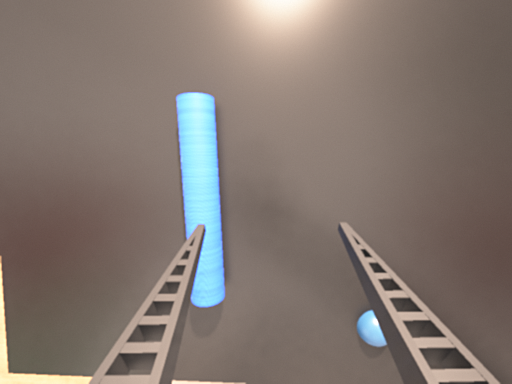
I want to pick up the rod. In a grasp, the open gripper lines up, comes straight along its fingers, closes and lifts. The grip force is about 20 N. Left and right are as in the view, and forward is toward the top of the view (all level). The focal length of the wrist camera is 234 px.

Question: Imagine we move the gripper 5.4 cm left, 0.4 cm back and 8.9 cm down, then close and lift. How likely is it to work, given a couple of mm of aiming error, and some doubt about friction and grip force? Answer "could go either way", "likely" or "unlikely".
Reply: could go either way

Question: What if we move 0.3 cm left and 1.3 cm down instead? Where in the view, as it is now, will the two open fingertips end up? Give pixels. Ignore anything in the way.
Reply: (203, 221) and (323, 220)

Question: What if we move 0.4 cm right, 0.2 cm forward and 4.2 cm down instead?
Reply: (222, 207) and (321, 206)

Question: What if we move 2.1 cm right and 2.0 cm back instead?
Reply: (246, 263) and (376, 262)

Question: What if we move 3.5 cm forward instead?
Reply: (203, 158) and (341, 157)
